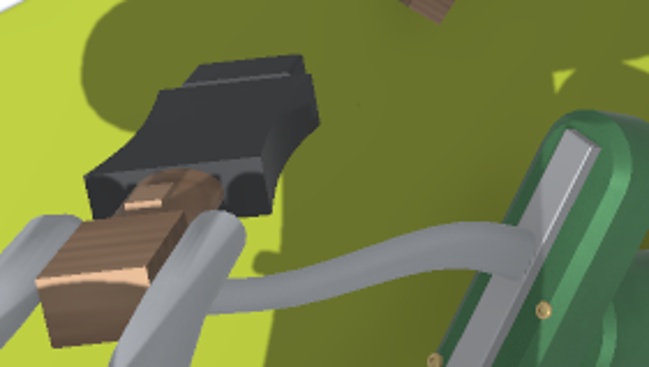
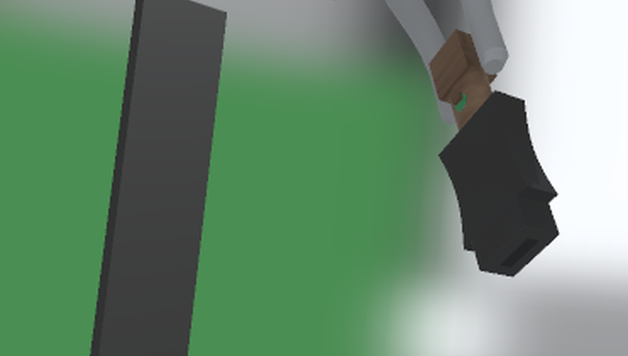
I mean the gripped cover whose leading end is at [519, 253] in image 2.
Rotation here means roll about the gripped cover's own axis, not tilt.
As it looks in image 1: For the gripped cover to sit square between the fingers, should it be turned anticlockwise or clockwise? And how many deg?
clockwise, 5.5°
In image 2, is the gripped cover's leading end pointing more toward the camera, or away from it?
toward
